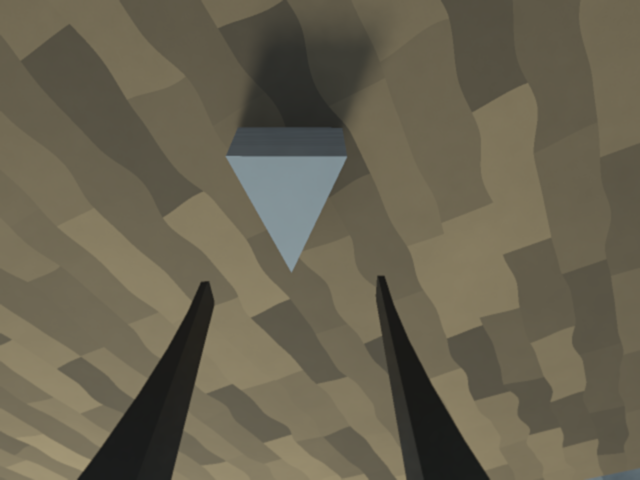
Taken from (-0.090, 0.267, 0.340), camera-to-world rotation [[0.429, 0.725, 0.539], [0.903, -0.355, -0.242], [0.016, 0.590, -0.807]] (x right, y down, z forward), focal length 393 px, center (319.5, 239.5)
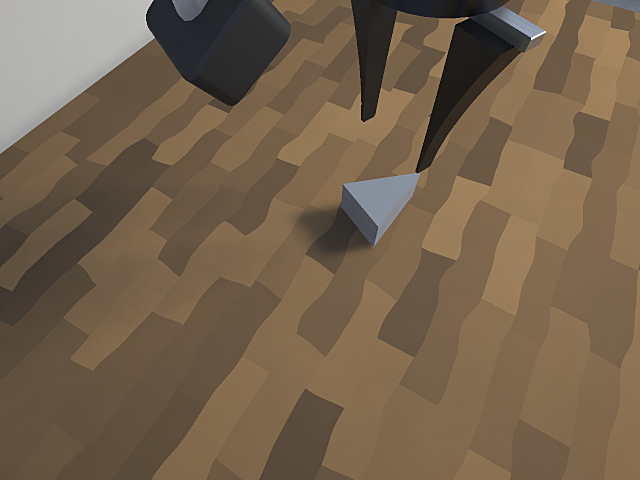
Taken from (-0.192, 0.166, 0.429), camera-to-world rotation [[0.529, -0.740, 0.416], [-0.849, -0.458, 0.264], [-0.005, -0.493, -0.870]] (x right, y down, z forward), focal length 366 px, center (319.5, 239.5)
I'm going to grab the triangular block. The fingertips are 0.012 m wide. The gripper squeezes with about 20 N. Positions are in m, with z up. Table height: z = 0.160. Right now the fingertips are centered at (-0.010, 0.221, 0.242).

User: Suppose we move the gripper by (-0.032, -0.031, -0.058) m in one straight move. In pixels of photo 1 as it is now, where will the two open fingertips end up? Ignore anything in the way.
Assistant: (137, 172) and (265, 168)

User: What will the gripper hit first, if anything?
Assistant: The triangular block

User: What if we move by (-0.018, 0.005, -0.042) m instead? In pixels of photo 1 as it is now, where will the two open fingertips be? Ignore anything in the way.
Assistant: (217, 184) and (357, 179)

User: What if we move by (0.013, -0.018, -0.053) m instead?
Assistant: (219, 244) and (336, 240)

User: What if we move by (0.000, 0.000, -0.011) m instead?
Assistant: (217, 270) and (372, 265)

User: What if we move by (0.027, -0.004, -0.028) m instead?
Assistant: (252, 289) and (380, 284)
